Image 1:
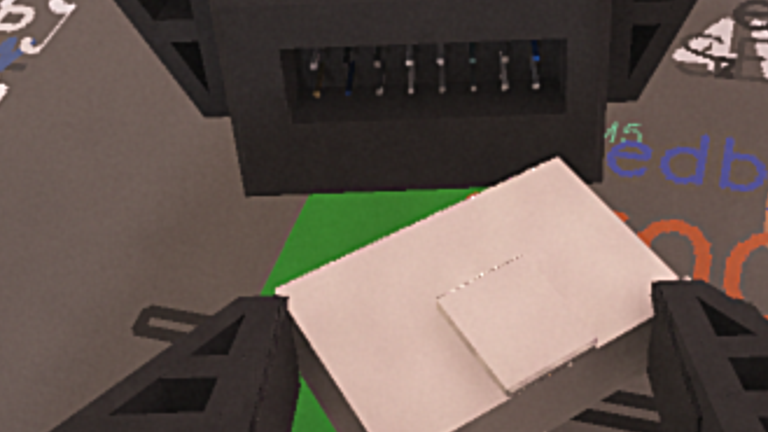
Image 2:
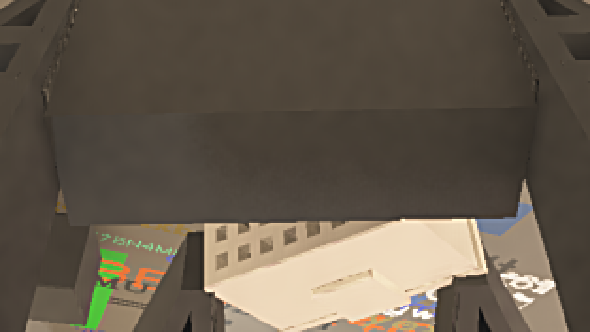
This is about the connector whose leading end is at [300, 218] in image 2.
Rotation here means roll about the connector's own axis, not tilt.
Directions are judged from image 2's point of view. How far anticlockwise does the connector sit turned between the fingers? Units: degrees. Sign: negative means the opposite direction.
4
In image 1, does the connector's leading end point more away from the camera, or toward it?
away
